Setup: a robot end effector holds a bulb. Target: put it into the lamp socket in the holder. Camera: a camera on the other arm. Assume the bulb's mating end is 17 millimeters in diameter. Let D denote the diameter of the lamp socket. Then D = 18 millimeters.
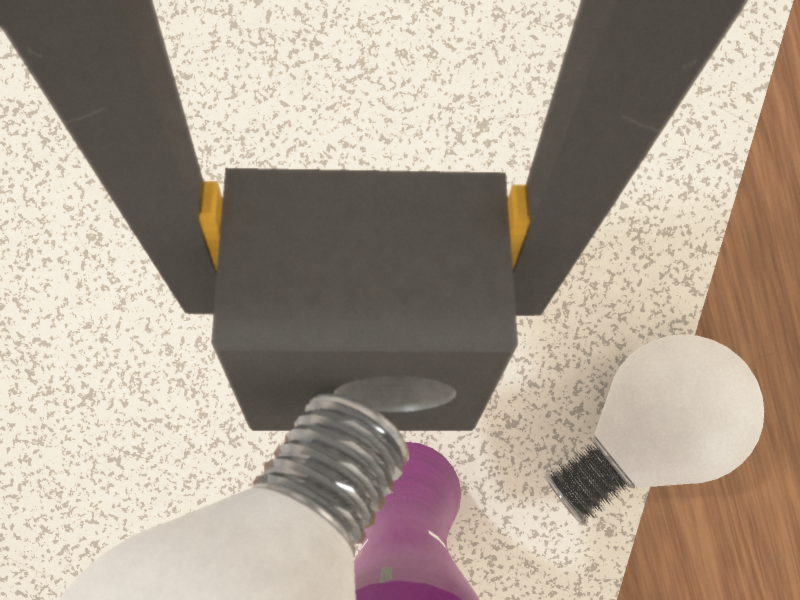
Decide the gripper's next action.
Swing the bulb's rear end 28 degrees right and 17 degrees away from the camera, pivoting on its leading end. Move the bulb 5.1 mm right and 0.6 mm away from the camera. Then guide it straight in.
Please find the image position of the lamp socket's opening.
(394, 395)
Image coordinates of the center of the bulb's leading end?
(359, 430)
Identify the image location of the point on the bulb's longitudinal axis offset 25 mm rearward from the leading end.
(264, 581)
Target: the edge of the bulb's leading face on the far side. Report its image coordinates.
(354, 453)
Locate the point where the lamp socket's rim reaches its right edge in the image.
(455, 394)
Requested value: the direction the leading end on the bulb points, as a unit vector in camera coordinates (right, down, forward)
[0.46, -0.68, 0.58]
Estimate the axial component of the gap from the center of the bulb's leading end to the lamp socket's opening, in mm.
5.3 mm
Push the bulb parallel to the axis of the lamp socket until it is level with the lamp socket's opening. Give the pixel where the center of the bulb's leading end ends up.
(360, 394)
